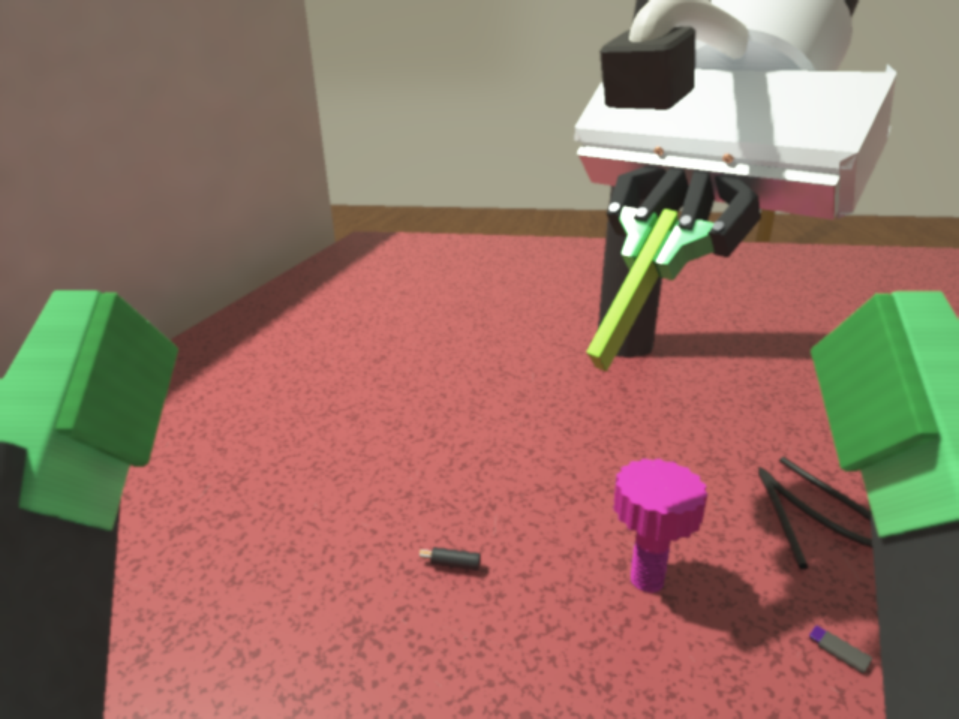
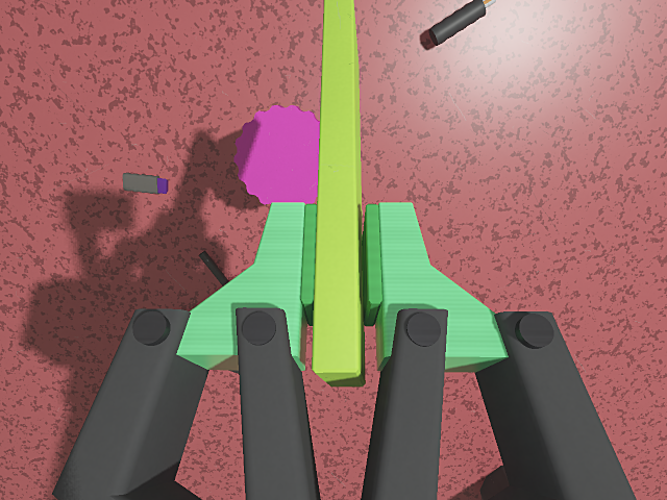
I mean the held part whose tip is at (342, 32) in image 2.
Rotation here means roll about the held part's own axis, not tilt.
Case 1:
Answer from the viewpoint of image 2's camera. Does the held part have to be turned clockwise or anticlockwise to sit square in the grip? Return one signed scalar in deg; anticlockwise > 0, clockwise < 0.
-6
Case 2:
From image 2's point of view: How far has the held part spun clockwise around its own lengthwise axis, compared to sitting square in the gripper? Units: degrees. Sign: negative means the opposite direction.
-6
